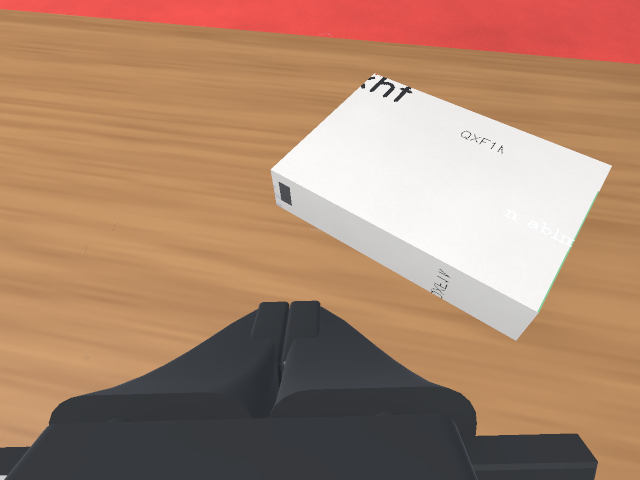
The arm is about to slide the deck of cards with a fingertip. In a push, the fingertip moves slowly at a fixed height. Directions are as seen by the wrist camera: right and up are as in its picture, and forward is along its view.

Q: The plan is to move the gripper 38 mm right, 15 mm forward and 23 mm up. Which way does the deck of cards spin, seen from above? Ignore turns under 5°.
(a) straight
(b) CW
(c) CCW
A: c

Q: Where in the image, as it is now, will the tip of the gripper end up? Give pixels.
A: (423, 229)

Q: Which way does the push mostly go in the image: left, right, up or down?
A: right
